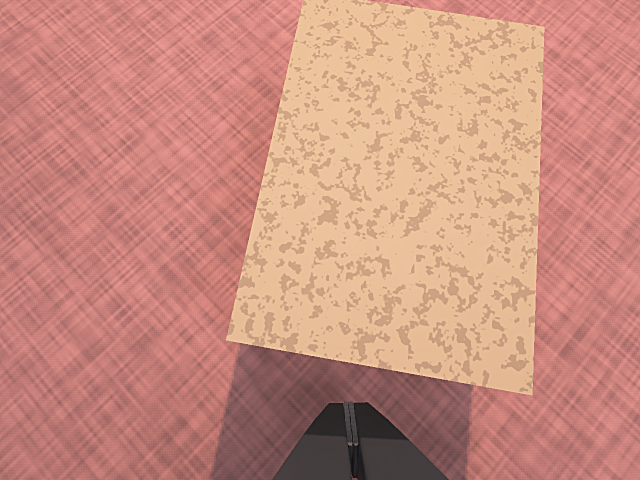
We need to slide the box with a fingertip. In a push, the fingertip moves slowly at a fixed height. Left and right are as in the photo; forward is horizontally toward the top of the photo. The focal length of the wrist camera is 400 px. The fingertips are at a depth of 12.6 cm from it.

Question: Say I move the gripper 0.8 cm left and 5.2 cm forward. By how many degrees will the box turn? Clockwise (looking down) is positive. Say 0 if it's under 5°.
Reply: 14

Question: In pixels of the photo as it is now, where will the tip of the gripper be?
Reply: (321, 255)

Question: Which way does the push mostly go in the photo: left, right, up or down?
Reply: up

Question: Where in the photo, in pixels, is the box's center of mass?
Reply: (389, 193)
